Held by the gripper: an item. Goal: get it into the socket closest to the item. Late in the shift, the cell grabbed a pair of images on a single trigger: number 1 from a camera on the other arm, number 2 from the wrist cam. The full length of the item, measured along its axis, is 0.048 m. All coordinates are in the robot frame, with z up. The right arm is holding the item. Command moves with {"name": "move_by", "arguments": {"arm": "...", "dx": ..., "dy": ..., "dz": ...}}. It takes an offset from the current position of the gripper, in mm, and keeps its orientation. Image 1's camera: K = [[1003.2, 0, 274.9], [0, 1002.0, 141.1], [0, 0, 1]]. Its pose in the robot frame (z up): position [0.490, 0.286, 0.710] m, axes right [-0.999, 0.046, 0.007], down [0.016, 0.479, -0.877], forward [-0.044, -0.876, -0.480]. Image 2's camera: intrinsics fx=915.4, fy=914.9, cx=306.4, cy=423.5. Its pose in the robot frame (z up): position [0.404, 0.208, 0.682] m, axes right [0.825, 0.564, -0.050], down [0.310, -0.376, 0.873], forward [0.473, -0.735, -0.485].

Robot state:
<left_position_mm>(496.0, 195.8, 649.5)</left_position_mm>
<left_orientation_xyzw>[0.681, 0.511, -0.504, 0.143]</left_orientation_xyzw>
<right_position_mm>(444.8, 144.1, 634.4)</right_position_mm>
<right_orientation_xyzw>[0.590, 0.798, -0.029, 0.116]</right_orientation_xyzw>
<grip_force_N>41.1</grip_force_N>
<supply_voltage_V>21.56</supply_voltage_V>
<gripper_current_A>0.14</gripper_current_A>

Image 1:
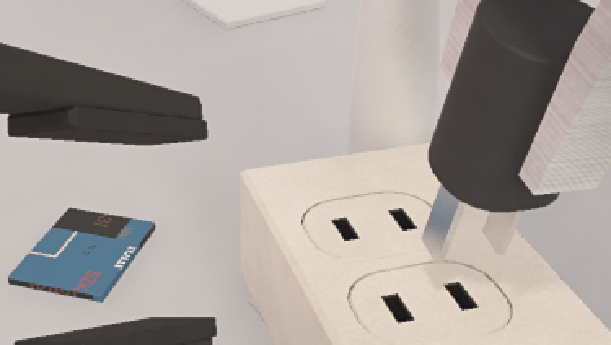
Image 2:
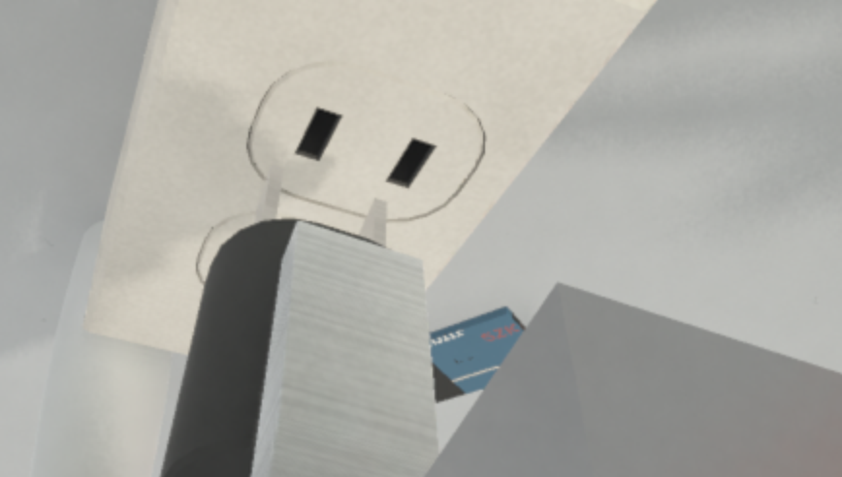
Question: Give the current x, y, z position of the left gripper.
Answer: (496.0, 195.8, 649.5)
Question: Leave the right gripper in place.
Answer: {"name": "move_by", "arguments": {"arm": "right", "dx": 0.0, "dy": 0.0, "dz": 0.0}}
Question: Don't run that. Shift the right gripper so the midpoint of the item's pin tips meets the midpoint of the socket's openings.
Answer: {"name": "move_by", "arguments": {"arm": "right", "dx": 5.3, "dy": 1.2, "dz": -11.0}}
